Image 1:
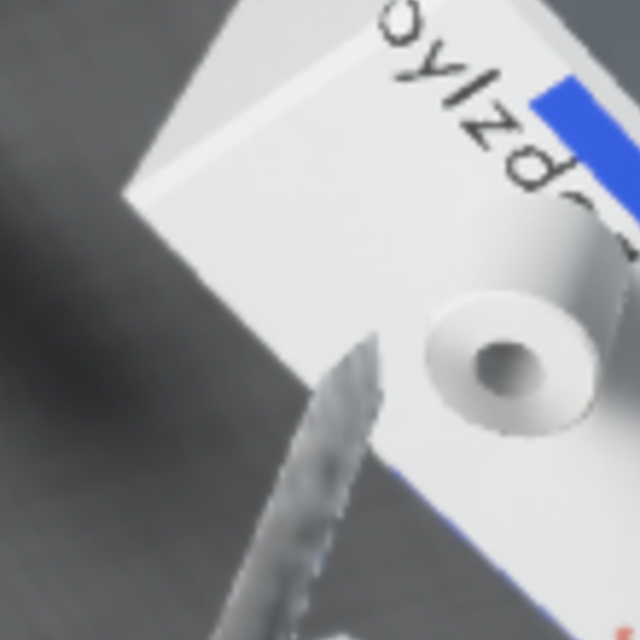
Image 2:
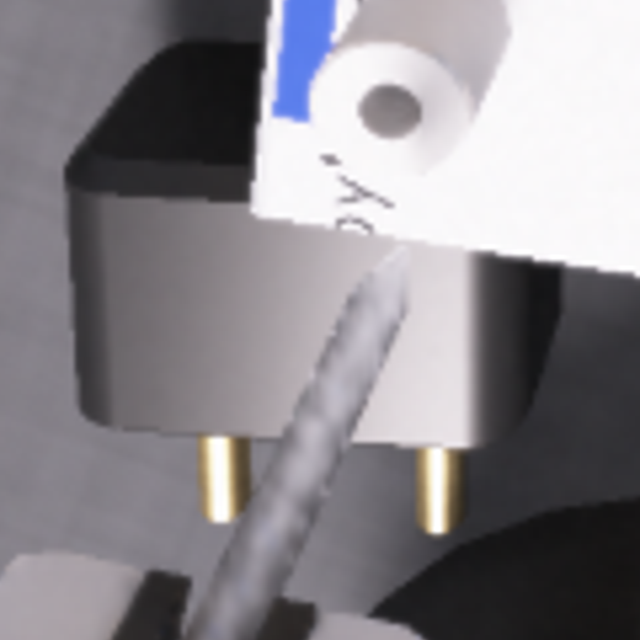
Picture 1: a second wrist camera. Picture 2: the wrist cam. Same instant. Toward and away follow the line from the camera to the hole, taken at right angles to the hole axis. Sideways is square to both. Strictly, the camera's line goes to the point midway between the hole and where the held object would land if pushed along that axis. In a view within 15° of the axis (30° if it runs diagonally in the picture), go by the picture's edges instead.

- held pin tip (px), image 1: (373, 335)
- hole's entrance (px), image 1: (509, 369)
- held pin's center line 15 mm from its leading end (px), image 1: (307, 502)
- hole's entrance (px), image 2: (389, 111)
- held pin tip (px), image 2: (404, 247)
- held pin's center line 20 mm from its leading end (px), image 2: (301, 468)
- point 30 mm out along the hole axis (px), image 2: (219, 432)
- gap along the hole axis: 3 mm
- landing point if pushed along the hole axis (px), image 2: (419, 216)
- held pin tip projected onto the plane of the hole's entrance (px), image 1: (387, 301)
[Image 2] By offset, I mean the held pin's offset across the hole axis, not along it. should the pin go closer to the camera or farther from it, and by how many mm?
closer to the camera, 6 mm
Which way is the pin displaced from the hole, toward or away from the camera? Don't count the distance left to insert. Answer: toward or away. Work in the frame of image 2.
away
